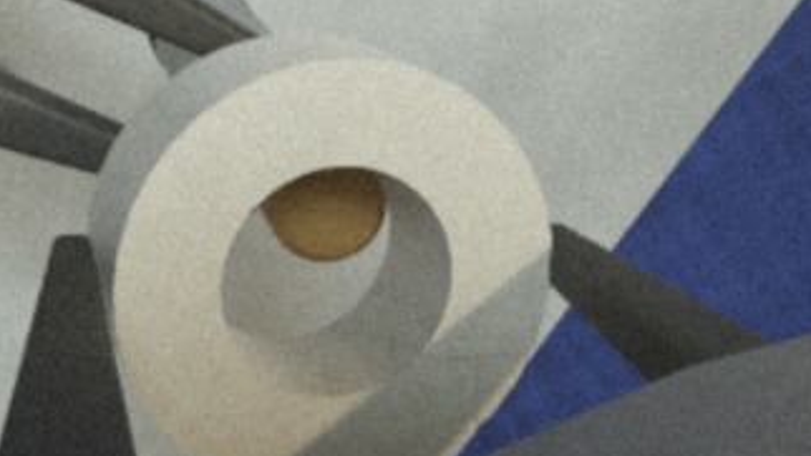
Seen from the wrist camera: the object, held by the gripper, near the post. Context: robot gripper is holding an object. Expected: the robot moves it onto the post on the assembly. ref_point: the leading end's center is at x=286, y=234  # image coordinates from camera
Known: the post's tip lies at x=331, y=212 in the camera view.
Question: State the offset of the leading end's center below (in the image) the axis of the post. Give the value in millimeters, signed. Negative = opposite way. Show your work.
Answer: Leading end at x=286, y=234, post at x=331, y=212
Gap along the axis ≈ 5.7 mm
Pushed straight on, it lands at x=274, y=214
Its miss has a component of 1.8 px toward the bottom of the picture
Scale that way ≈ 7.94 px/mm
Offset = 1.8 / 7.94 = 0.2 mm
Final answer: 0.2

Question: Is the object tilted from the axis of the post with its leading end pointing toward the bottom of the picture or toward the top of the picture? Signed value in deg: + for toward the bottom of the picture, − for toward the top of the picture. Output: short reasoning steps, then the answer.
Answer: Leading end at x=286, y=234
10 mm back along its center line: x=321, y=267
If it were straight, that would be at x=309, y=274
The difference has a component of 6.3 px toward the top of the picture
At about 8.83 px/mm, that's 6.3 / 8.83 = 0.7 mm
Its tail end leans asin(0.7 / 10) = 4° that way, so its leading end points toward the bottom of the picture
Final answer: 4

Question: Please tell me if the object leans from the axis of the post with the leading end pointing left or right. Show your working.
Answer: Leading end at x=286, y=234
10 mm back along its center line: x=321, y=267
If it were straight, that would be at x=309, y=274
The difference has a component of 11.3 px right
At about 9.49 px/mm, that's 11.3 / 9.49 = 1.2 mm
Its tail end leans asin(1.2 / 10) = 7° that way, so its leading end points left
Final answer: left
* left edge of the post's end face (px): x=285, y=212
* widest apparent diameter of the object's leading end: 409 px
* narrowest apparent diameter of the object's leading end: 376 px
